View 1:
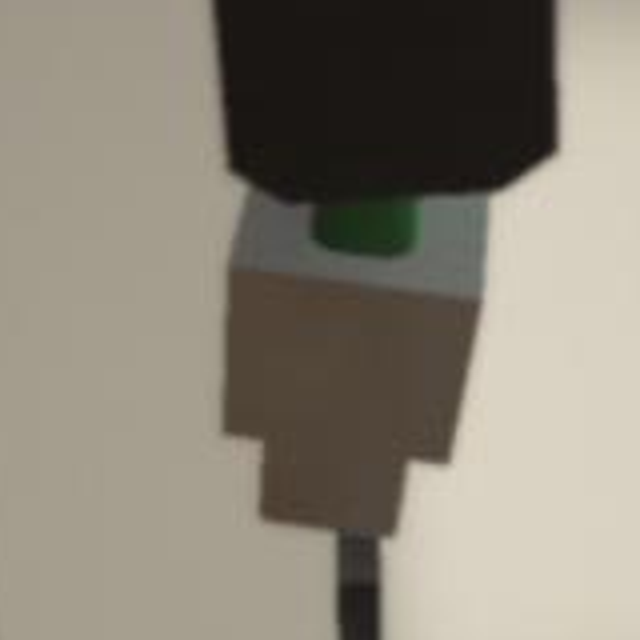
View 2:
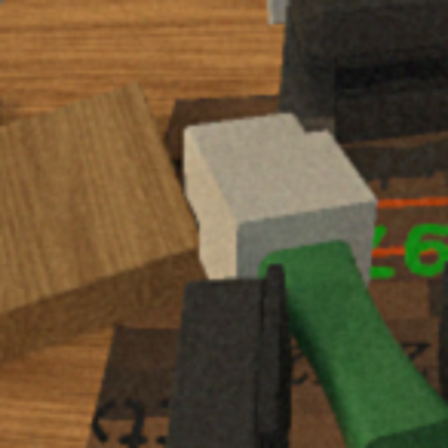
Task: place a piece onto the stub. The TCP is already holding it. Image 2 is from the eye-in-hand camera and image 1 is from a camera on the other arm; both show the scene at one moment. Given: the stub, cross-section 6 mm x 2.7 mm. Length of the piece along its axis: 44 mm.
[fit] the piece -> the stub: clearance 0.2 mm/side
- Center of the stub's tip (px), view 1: [358, 554]
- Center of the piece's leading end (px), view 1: [337, 461]
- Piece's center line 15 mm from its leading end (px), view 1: [358, 283]
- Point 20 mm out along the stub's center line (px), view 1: [356, 233]
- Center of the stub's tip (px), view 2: [306, 128]
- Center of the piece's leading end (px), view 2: [238, 153]
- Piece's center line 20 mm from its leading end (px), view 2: [302, 265]
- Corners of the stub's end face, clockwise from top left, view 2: [277, 118], [334, 117], [335, 137], [278, 139]
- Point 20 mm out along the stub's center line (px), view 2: [301, 260]
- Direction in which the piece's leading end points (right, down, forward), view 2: [-0.37, -0.54, 0.76]
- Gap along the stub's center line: 2.6 mm
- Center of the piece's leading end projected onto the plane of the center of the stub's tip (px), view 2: [240, 138]
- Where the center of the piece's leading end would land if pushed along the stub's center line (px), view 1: [338, 496]
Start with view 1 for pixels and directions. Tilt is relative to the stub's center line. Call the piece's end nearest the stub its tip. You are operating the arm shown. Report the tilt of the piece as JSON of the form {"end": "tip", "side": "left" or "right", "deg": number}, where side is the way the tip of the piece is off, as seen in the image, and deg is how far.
{"end": "tip", "side": "left", "deg": 5}
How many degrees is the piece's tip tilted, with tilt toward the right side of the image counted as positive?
-5°
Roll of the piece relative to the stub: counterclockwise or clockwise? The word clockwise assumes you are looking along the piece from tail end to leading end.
Clockwise
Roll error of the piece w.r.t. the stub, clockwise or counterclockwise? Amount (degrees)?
7 degrees clockwise
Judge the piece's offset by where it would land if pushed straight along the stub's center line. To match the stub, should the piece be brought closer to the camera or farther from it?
Closer
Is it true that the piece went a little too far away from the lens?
Yes
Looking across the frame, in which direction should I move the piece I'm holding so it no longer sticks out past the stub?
To the right.
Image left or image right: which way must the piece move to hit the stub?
Image right
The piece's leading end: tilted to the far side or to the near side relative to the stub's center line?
Far side
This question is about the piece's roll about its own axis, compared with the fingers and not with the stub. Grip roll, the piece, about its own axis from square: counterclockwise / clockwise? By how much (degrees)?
6 degrees clockwise
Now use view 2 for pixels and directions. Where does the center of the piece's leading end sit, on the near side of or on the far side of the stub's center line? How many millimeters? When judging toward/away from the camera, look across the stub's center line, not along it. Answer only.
2.0 mm to the far side
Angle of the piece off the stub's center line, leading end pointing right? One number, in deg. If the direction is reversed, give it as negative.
-20
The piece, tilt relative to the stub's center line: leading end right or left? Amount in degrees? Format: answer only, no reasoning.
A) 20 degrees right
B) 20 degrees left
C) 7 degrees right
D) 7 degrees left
B
